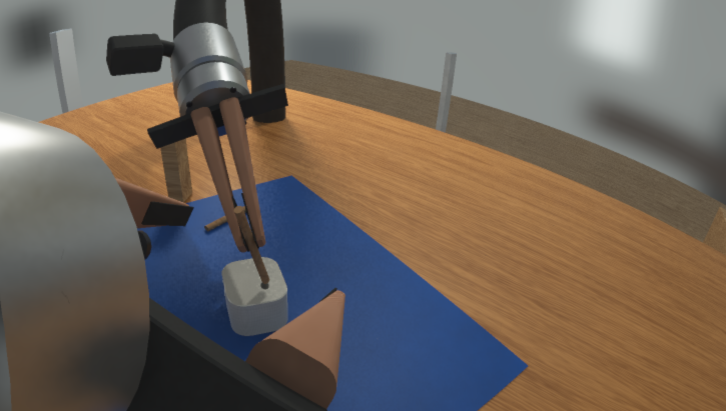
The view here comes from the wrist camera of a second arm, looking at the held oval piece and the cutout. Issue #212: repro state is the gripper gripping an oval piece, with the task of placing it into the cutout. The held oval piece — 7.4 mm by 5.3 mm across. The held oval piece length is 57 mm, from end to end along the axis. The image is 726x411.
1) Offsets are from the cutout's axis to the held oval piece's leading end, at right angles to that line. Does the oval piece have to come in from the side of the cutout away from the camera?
No

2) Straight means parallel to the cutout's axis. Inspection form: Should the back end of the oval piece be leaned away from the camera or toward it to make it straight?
The back end should be leaned 3° away from the camera.

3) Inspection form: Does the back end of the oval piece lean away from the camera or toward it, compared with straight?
The back end leans 3° toward the camera.

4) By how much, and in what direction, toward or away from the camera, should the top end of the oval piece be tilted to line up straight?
3° away from the camera

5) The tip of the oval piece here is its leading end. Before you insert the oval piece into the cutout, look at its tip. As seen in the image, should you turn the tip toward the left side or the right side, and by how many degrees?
The left side, 13 degrees
